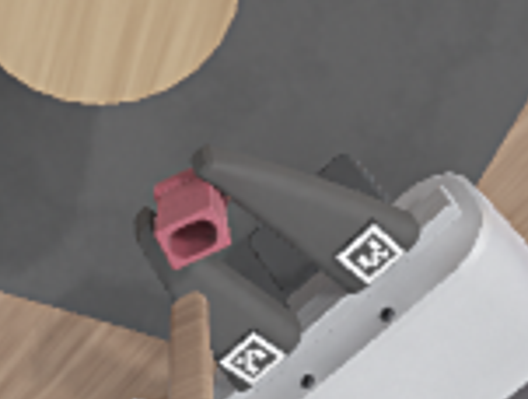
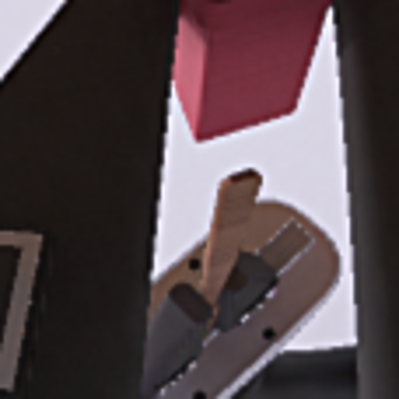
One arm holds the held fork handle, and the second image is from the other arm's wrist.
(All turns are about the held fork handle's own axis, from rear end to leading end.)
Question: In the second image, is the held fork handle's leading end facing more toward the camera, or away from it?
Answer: toward
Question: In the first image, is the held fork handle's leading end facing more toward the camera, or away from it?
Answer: away
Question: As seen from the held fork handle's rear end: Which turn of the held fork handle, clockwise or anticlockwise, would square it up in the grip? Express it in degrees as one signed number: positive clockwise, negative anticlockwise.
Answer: 26
